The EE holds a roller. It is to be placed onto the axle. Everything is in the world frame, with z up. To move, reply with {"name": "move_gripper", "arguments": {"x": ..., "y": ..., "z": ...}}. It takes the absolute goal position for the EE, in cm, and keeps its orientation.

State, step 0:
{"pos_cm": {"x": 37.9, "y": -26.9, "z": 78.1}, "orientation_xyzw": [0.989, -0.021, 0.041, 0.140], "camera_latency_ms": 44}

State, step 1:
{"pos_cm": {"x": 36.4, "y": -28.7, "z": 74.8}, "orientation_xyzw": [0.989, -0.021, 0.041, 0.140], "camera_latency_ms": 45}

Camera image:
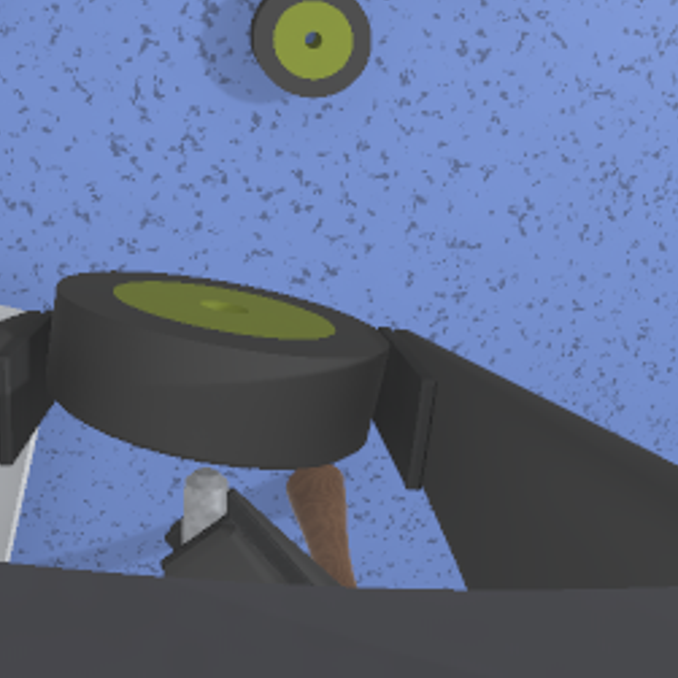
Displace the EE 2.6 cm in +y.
{"name": "move_gripper", "arguments": {"x": 36.4, "y": -26.1, "z": 74.8}}

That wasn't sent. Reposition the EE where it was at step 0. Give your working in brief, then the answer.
Now at {"x": 36.4, "y": -28.7, "z": 74.8}
Move by {"x": 1.5, "y": 1.8, "z": 3.3}
x: 36.4 + 1.5 = 37.9
y: -28.7 + 1.8 = -26.9
z: 74.8 + 3.3 = 78.1
Answer: {"name": "move_gripper", "arguments": {"x": 37.9, "y": -26.9, "z": 78.1}}
